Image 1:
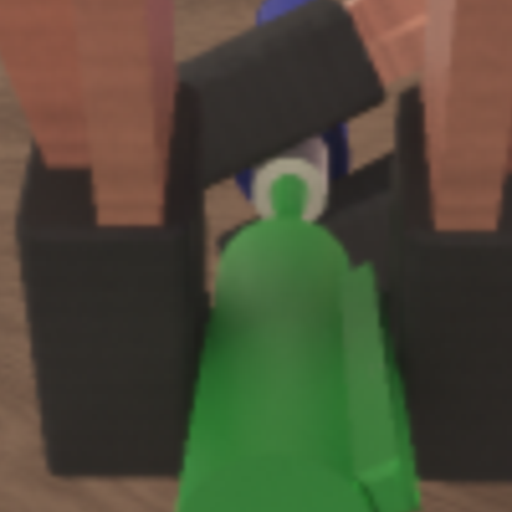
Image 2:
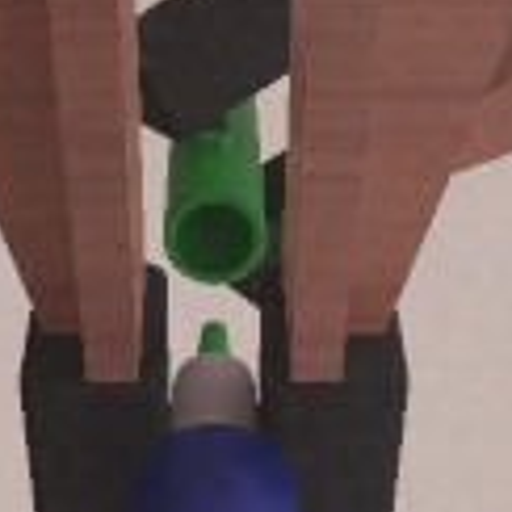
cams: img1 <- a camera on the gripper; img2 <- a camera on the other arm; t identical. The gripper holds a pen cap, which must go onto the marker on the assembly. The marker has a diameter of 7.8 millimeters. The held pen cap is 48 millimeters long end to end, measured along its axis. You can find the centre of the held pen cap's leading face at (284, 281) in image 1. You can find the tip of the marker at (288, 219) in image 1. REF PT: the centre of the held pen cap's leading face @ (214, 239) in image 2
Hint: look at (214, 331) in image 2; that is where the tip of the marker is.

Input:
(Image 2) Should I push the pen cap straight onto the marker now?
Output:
Yes. It's lined up and straight, so push it straight on.
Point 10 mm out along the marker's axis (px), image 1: (287, 249)
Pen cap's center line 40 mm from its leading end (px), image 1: (276, 489)
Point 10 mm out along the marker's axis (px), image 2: (214, 280)
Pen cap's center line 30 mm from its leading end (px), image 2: (214, 129)
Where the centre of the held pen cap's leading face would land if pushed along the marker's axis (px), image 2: (214, 332)
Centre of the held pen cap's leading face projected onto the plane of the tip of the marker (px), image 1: (286, 219)
